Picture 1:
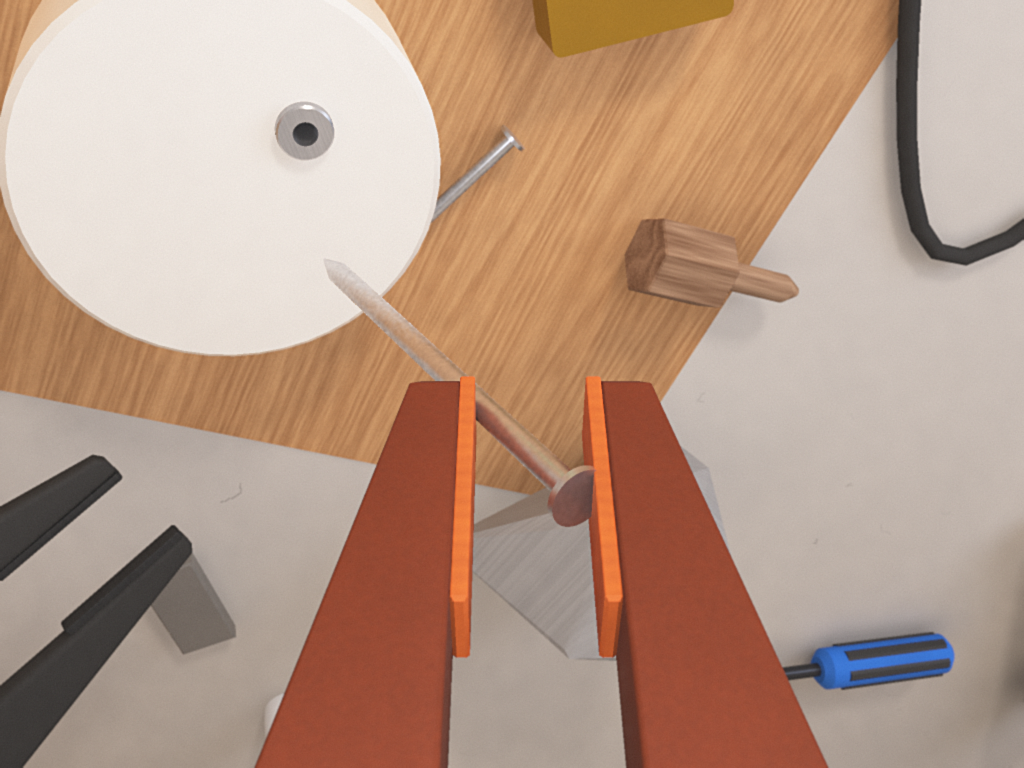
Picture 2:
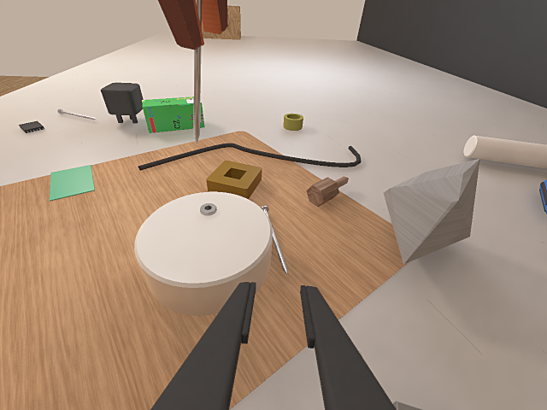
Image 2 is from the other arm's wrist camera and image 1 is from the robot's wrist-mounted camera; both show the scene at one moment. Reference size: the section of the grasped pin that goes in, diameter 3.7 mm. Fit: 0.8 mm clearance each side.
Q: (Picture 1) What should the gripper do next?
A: Swing the grasped pin's rear end 17.9° left and 2.3° to the far side, pivoting on its leading end. Move the grasped pin 2.0 mm right. Then guide it straight in.
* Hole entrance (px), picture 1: (305, 134)
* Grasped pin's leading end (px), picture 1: (324, 259)
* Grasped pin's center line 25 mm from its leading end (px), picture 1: (391, 322)
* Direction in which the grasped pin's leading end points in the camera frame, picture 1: [-0.53, -0.47, 0.71]
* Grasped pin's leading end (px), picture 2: (196, 143)
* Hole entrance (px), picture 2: (208, 207)
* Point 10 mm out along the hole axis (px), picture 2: (206, 196)
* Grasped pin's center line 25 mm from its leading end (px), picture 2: (197, 98)
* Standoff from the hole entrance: 50.9 mm
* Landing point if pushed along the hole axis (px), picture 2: (206, 209)
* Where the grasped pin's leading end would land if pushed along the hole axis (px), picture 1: (295, 135)

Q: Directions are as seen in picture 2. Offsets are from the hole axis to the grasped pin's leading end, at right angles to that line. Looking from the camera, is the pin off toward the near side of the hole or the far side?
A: Near side

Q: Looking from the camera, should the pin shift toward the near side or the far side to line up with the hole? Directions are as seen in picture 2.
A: Far side

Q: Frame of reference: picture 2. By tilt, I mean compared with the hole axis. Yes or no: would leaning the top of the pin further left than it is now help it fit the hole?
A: yes
